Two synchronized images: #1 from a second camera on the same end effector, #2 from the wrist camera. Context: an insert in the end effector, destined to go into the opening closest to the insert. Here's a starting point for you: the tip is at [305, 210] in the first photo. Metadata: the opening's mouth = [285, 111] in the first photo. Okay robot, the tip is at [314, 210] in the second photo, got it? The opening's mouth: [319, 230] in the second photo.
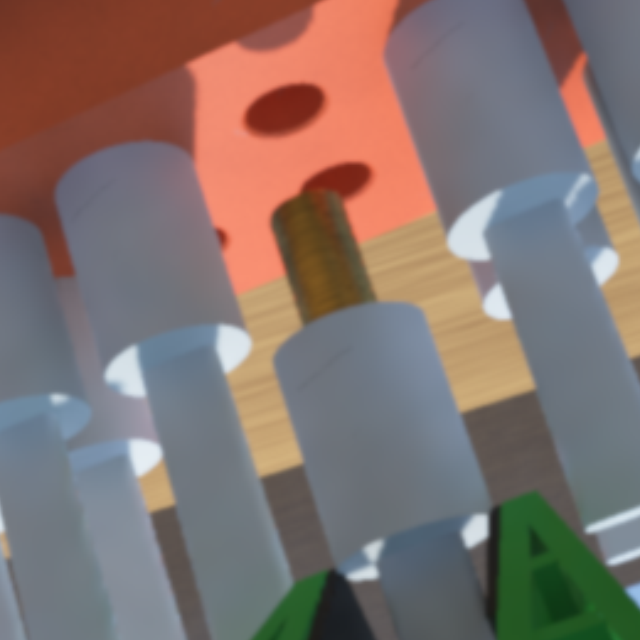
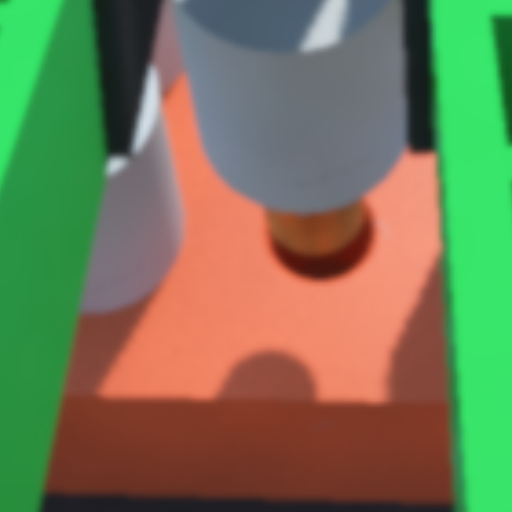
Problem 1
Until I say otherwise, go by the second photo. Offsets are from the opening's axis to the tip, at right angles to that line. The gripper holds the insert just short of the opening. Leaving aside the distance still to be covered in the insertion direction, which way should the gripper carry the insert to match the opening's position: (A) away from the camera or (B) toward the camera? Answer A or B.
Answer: A
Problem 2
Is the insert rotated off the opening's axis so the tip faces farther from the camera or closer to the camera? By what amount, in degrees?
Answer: 0°
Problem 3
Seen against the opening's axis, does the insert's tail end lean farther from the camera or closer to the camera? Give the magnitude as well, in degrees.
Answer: 0°
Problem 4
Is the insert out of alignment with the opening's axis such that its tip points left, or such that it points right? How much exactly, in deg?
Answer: 0°
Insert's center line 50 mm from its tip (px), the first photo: [441, 619]
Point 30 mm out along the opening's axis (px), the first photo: [359, 330]
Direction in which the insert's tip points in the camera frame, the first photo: [-0.29, -0.92, 0.26]
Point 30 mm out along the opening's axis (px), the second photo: [301, 70]
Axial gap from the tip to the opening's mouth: 16.5 mm
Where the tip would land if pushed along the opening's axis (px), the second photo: [324, 290]
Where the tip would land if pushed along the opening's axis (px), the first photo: [265, 89]
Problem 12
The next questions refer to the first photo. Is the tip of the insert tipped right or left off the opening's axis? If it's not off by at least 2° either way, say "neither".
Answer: neither
